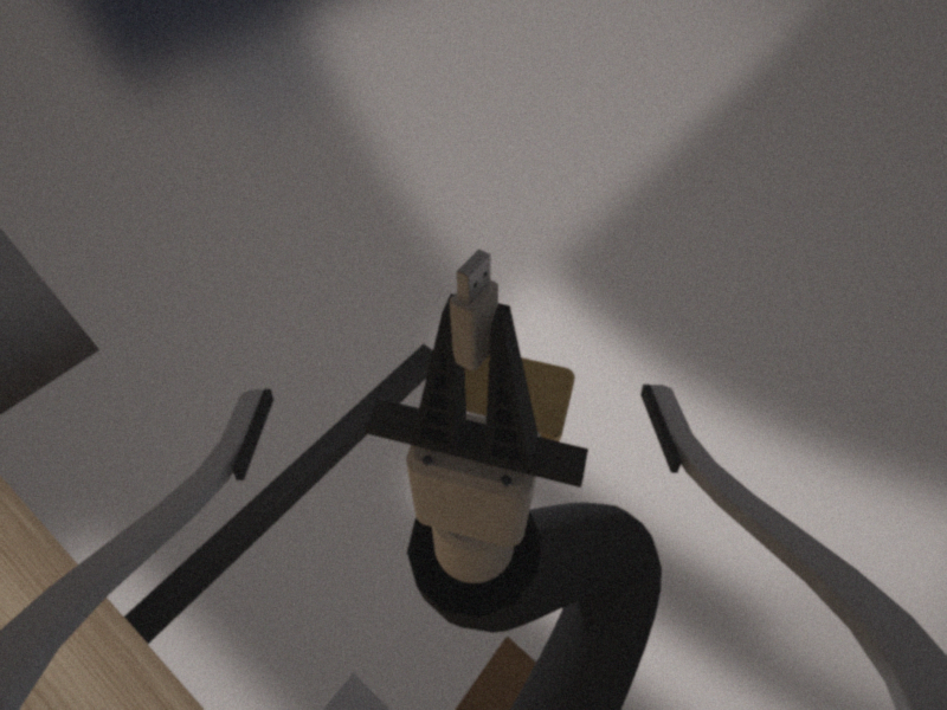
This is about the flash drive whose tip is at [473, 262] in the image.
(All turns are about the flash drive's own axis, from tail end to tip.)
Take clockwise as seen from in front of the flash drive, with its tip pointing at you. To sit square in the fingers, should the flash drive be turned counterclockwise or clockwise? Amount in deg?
Counterclockwise, 18°
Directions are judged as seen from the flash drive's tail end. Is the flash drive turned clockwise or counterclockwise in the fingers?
Counterclockwise
